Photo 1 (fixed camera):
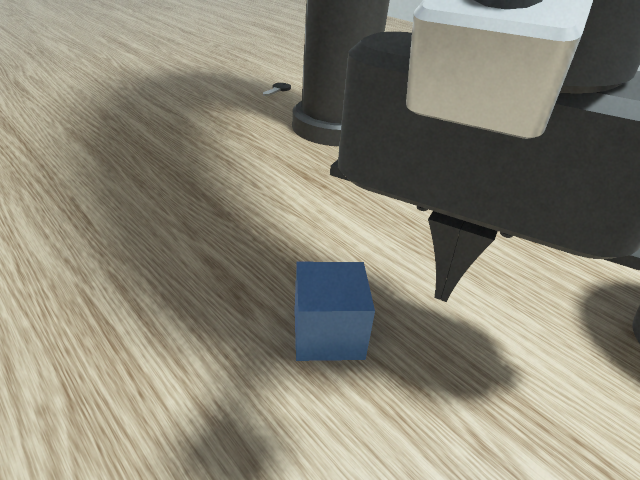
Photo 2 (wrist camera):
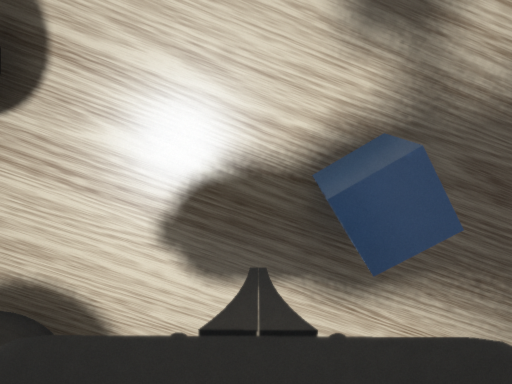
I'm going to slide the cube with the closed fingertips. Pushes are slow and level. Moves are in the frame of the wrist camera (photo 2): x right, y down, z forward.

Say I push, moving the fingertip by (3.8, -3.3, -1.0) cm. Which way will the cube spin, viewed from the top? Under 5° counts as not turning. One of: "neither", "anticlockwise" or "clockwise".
clockwise

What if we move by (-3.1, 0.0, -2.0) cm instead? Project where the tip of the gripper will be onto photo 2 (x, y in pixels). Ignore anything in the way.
(164, 295)

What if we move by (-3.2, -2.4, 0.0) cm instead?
(175, 217)

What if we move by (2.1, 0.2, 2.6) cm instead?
(301, 270)

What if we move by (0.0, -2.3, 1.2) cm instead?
(257, 218)

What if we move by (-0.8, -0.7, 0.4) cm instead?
(237, 259)

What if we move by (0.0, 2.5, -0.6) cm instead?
(258, 349)

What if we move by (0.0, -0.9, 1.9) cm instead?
(257, 247)
